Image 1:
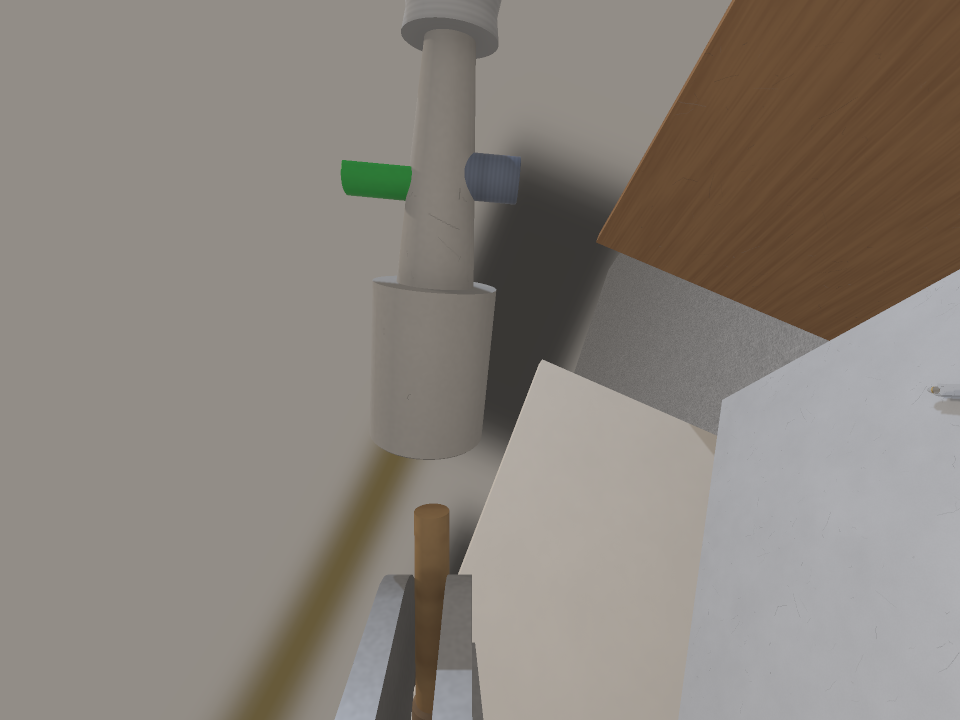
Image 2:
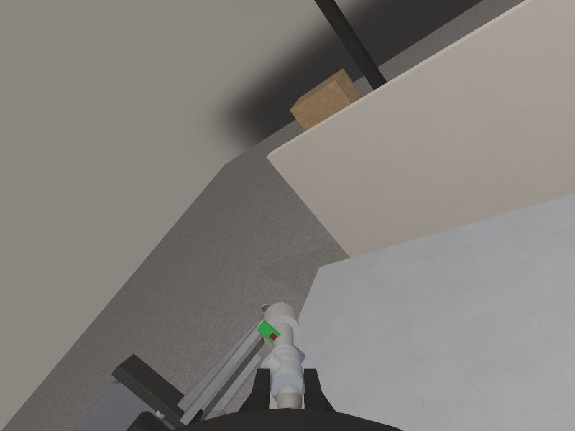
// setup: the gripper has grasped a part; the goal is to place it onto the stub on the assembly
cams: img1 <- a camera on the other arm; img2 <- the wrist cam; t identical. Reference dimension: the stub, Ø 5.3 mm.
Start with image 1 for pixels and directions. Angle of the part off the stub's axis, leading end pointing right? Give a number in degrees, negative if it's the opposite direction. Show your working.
Leading end at [426, 432]
50 mm back along its center line: [449, 45]
If it were straight, that would be at [424, 81]
The difference has a component of 23.7 px right
At about 7.85 px/mm, that's 23.7 / 7.85 = 3.0 mm
Its rear end leans asin(3.0 / 50) = 3° that way, so its leading end points left
=> -3
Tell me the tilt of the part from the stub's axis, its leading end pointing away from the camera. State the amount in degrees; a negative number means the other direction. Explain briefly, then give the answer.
If it were straight, the part would be seen about 75° from end-on
It's seen about 63° from end-on
Its rear end leans 75 - 63 = 12° towards the camera, so its leading end points away from the camera
=> +12
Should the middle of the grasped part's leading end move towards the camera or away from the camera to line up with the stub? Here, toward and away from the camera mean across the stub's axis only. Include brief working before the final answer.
Leading end at [426, 432], stub at [431, 510]
Gap along the axis ≈ 11.8 mm
Pushed straight on, it lands at [426, 508]
Its miss has a component of 2.9 px away from the camera
Scale that way ≈ 2.84 px/mm
Offset = 2.9 / 2.84 = 1.0 mm
=> towards
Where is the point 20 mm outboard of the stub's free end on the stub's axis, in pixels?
[431, 378]
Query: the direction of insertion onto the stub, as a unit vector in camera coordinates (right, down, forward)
[-0.01, 1.00, 0.09]
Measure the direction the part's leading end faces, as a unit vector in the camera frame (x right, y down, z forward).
[-0.09, 0.95, 0.29]
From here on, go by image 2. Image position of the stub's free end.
[278, 319]
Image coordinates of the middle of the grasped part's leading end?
[280, 318]
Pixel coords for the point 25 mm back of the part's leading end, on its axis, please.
[282, 335]
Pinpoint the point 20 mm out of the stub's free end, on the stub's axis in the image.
[282, 323]
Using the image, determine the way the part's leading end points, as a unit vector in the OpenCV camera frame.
[-0.05, -0.03, 1.00]
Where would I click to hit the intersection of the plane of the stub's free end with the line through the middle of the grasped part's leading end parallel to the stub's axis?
[278, 317]
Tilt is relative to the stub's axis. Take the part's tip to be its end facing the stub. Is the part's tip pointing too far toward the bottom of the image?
No
